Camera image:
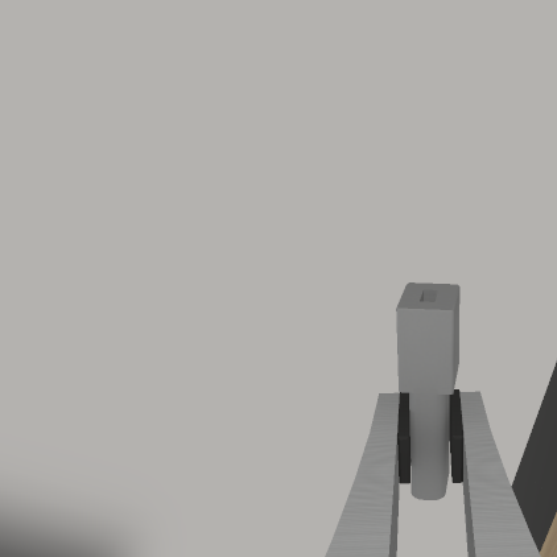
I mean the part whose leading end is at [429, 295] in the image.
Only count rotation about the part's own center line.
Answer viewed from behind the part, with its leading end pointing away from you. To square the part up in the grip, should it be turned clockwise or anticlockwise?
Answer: clockwise
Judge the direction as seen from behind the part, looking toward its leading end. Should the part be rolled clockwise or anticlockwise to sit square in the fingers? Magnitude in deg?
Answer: 7 degrees clockwise
